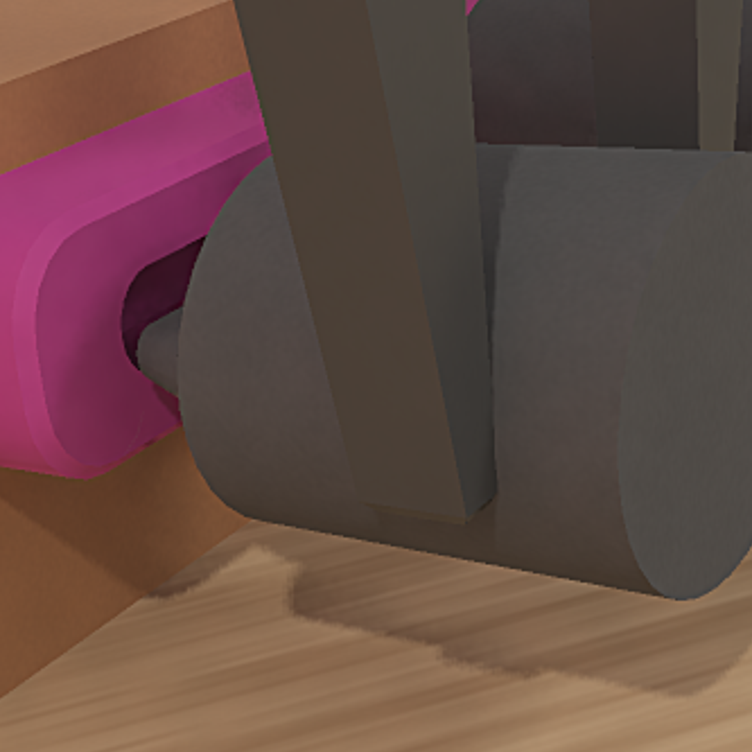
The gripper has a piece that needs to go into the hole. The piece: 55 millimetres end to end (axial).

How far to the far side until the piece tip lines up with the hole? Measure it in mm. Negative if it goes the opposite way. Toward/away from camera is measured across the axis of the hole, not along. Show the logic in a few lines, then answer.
Tip at (207, 320), hole at (221, 282)
Gap along the axis ≈ 2.0 mm
Pushed straight in, it lands at (191, 318)
Its miss has a component of 26.4 px to the near side
Scale that way ≈ 5.72 px/mm
Offset = 26.4 / 5.72 = 4.6 mm
Answer: 4.6
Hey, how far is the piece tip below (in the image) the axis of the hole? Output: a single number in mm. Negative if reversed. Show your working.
Tip at (207, 320), hole at (221, 282)
Gap along the axis ≈ 2.0 mm
Pushed straight in, it lands at (191, 318)
Its miss has a component of 38.9 px toward the bottom of the picture
Scale that way ≈ 9.89 px/mm
Offset = 38.9 / 9.89 = 3.9 mm
Answer: 3.9
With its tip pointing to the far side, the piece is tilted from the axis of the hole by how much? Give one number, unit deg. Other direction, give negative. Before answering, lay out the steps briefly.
Tip at (207, 320)
50 mm back along its center line: (668, 371)
If it were straight, that would be at (668, 371)
The difference has a component of 0.0 px to the far side
At about 4.43 px/mm, that's 0.0 / 4.43 = 0.0 mm
Its tail end leans asin(0.0 / 50) = 0° that way
Answer: 0
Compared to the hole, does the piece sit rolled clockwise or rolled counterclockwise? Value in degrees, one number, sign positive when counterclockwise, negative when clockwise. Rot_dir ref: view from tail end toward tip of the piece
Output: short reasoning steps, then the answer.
Across its tip, its midline runs from (204, 294) to (210, 346)
Matched to the hole, that would run from (204, 294) to (210, 346)
So it's rolled about 0°
Answer: 0
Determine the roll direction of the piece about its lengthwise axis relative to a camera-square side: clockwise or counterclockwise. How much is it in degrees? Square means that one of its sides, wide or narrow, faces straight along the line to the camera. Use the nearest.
Counterclockwise, 22 degrees
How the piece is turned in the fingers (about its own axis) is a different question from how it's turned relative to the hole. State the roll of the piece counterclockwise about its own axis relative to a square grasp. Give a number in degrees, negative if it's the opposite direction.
0
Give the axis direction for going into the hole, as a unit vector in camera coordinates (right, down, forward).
[-0.85, -0.14, 0.51]
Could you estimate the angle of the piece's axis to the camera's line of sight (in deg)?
55 degrees
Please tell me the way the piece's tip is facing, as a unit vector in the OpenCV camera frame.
[-0.85, -0.14, 0.51]
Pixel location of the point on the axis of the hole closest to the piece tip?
(237, 284)
